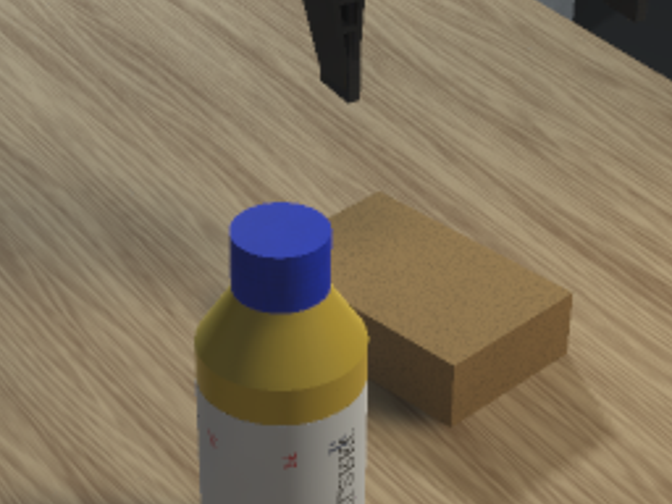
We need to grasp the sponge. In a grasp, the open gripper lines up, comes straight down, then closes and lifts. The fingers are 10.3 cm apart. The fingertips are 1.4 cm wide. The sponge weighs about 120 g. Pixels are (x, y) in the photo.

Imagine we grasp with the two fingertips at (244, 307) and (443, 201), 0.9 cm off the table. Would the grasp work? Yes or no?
Yes
